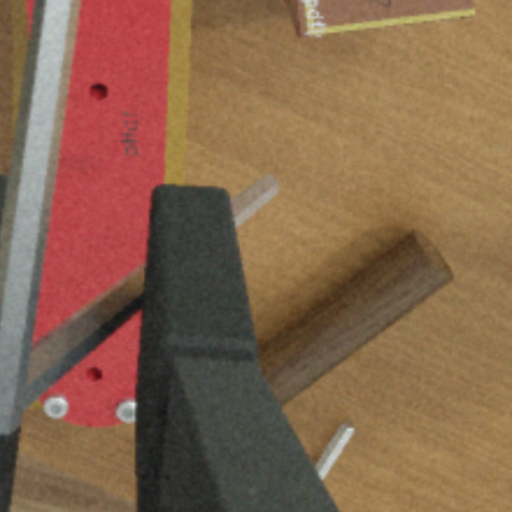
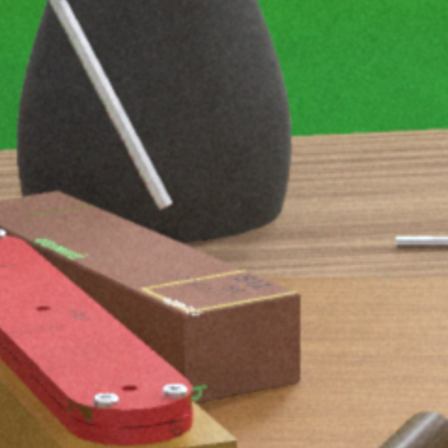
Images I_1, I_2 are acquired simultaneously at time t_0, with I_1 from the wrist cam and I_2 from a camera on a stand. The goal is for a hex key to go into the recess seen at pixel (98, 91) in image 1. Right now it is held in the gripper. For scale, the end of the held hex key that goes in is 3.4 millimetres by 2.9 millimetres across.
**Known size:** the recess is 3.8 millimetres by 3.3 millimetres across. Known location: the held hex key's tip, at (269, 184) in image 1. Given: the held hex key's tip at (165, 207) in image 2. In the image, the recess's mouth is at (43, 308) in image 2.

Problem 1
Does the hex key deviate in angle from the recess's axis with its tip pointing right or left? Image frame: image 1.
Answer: right

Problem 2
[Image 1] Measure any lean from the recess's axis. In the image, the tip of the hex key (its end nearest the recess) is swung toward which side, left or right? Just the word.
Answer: right

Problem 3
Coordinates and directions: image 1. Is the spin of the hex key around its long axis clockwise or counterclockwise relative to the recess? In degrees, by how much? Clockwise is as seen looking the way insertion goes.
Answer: Hard to tell from this view: probably between 26.0° clockwise and 6.0° counterclockwise. I'd look again from closer, or from another side.

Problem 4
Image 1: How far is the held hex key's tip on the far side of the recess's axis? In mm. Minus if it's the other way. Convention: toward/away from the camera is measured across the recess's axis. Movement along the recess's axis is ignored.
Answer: 6

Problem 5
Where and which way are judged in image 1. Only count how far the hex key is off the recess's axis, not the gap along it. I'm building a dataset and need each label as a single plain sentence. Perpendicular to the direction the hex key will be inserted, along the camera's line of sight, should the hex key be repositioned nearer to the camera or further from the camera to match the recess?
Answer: It should be repositioned nearer to the camera.

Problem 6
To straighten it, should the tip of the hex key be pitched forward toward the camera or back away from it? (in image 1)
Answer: The tip should be pitched forward toward the camera.

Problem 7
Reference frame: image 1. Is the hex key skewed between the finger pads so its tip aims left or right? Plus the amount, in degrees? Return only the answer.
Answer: right, 23.9°
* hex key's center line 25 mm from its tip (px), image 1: (225, 219)
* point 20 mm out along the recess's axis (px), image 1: (89, 151)
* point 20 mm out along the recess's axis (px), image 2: (40, 222)
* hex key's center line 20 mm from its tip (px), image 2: (124, 128)
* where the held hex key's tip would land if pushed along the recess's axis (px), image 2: (167, 298)
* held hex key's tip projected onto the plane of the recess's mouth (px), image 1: (255, 116)

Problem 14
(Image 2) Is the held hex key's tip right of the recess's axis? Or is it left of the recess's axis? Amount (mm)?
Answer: right, 28 mm

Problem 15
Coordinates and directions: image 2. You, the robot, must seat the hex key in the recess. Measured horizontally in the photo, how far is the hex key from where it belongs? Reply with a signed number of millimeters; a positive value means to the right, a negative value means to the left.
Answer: +28 mm
